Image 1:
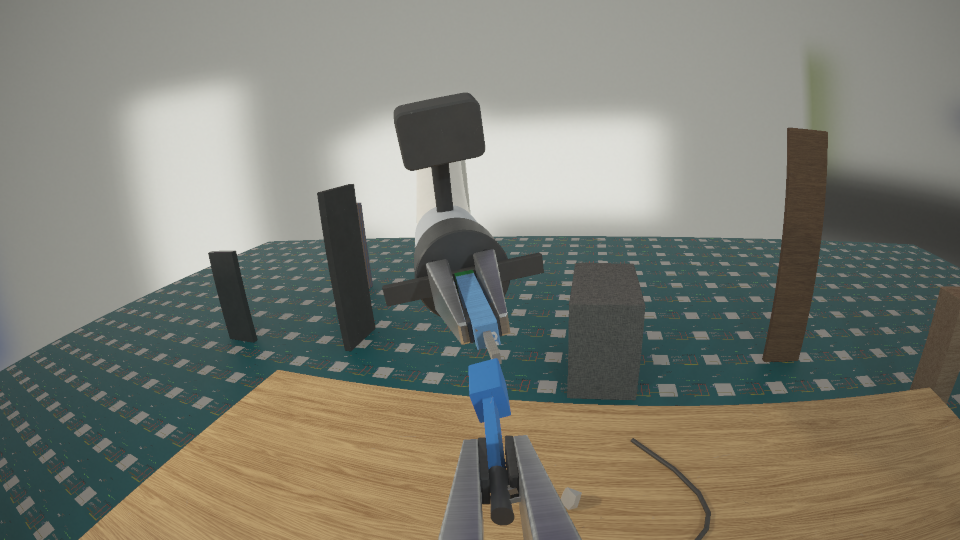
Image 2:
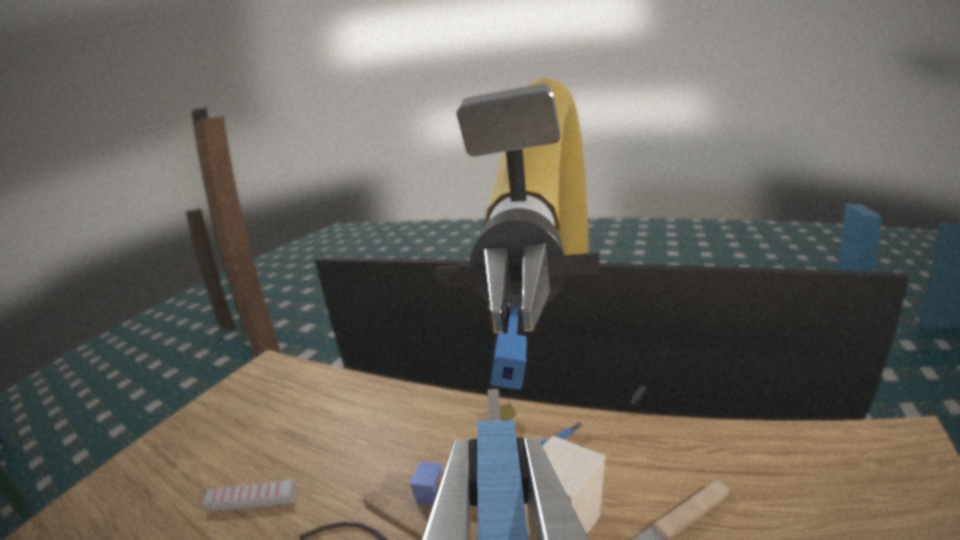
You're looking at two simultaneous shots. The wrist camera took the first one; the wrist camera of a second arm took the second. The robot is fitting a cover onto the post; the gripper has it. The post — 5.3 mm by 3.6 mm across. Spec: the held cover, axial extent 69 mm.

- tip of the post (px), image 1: (496, 359)
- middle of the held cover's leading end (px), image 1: (487, 375)
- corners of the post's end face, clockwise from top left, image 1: (491, 354), (500, 352), (501, 363), (493, 365)
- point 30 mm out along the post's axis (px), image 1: (513, 400)
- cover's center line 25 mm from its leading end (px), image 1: (491, 415)
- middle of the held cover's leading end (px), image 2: (507, 373)
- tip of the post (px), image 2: (493, 395)
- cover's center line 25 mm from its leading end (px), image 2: (511, 342)
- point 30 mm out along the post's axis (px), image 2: (490, 354)
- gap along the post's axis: 12.5 mm
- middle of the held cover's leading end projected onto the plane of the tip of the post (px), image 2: (510, 392)
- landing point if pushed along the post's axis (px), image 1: (482, 359)

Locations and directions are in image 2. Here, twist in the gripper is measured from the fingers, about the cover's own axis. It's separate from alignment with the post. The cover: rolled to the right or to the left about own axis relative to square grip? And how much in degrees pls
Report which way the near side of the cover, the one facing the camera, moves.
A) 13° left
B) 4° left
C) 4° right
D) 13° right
D

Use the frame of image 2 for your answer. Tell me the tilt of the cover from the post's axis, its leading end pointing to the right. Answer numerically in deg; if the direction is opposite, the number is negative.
-7

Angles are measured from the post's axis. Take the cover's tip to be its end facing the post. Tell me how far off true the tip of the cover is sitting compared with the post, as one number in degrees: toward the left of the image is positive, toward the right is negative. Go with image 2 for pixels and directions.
7°

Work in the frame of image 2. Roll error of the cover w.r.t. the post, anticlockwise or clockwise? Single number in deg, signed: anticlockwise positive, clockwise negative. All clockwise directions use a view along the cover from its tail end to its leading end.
7

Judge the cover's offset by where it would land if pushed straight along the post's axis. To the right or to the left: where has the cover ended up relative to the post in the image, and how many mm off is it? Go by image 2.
To the right, 6.1 mm
